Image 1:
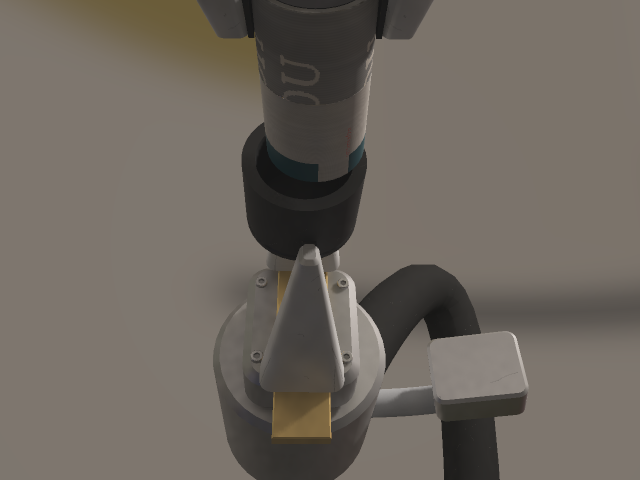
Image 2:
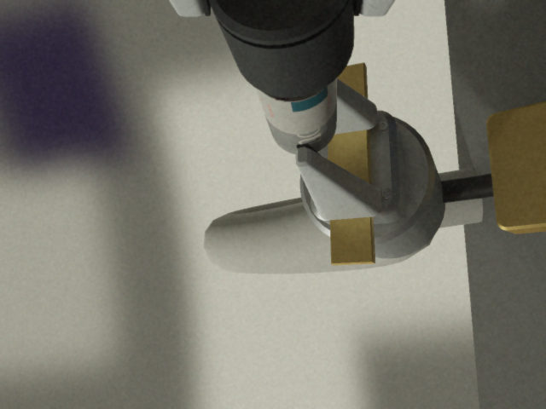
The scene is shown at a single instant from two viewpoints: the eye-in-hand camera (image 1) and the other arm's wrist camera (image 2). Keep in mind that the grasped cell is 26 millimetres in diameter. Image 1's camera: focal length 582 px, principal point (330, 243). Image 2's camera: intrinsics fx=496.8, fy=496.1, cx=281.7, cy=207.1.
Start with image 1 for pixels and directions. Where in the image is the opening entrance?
(304, 158)
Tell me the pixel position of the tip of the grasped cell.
(315, 145)
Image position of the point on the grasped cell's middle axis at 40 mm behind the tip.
(315, 15)
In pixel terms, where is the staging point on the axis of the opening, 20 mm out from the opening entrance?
(307, 107)
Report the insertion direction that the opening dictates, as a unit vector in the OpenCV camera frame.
[-0.07, 0.50, 0.86]
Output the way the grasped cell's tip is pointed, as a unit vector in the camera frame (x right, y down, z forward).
[-0.02, 0.54, 0.84]
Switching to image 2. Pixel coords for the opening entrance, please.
(293, 42)
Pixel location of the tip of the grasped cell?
(292, 60)
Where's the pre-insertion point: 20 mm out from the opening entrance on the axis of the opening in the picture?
(300, 77)
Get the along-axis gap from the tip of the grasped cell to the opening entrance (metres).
0.0049 m
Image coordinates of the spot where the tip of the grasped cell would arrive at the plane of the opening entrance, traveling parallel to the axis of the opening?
(290, 51)
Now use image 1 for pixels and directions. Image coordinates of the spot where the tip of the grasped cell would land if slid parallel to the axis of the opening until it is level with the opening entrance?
(314, 156)
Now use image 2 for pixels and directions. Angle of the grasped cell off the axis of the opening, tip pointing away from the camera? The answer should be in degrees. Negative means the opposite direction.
-3.2
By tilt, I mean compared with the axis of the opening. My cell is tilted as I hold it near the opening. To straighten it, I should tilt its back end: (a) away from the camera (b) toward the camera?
b
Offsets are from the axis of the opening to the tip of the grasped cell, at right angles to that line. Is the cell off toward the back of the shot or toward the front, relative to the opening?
Toward the front
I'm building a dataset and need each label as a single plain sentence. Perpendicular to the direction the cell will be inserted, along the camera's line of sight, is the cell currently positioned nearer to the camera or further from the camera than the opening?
It is positioned nearer to the camera.
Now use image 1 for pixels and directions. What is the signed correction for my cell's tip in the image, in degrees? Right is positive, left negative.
-2.9°
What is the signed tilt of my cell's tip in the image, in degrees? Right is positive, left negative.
2.9°
